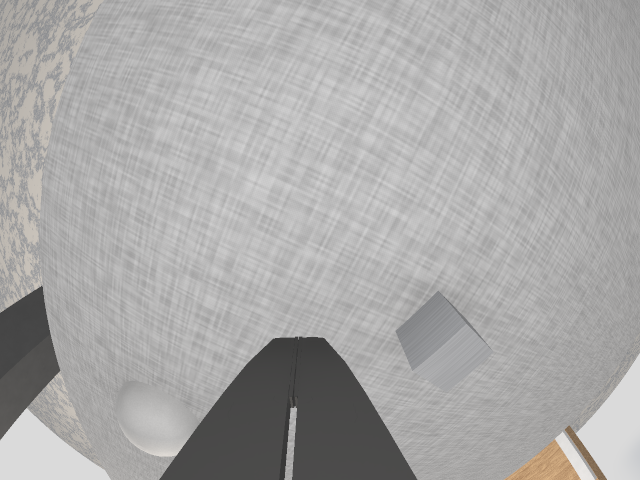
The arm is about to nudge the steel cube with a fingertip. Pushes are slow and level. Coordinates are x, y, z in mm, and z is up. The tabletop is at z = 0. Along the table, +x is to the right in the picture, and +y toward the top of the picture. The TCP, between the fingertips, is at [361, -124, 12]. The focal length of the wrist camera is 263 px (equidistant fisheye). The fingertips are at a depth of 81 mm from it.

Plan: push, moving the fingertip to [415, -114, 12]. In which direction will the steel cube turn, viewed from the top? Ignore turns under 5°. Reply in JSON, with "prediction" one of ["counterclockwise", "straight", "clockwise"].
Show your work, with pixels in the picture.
The push goes from [299, 342] to [460, 308].
In the picture, it goes mostly right.
The center of mass is at [443, 342].
The push's line passes above the center of mass.
Pushing right, above the center of mass, turns it clockwise.
Answer: {"prediction": "clockwise"}

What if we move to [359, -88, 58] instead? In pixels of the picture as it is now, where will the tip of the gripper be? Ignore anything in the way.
[243, 356]
